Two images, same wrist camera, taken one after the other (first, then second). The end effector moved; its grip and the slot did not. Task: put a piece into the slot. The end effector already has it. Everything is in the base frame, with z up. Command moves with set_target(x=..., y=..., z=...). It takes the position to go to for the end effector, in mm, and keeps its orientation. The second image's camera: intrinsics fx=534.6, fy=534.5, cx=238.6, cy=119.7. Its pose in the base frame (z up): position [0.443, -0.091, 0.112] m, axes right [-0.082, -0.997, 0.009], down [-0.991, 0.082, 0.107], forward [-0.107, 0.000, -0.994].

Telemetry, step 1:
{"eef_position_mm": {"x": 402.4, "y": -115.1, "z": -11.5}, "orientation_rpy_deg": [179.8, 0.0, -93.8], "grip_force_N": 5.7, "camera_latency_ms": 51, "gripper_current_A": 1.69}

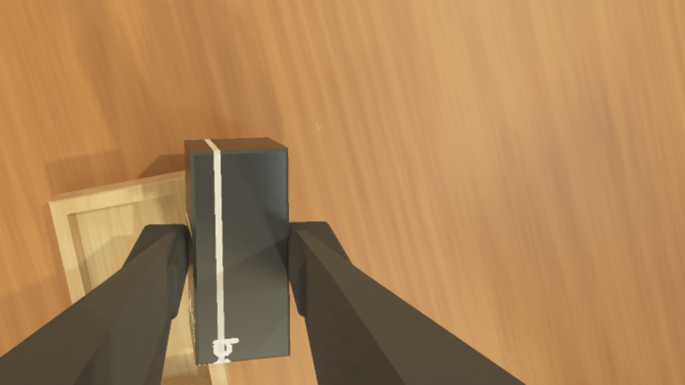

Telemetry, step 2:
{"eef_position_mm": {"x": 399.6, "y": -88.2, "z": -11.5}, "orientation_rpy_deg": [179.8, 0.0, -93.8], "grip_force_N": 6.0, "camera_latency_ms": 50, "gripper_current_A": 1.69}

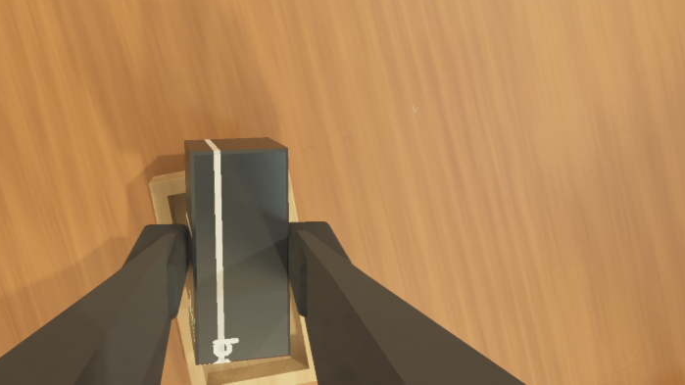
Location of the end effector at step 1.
{"x": 402.4, "y": -115.1, "z": -11.5}
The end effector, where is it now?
{"x": 399.6, "y": -88.2, "z": -11.5}
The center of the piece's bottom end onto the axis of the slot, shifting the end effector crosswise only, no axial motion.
set_target(x=383.1, y=-89.9, z=-11.5)
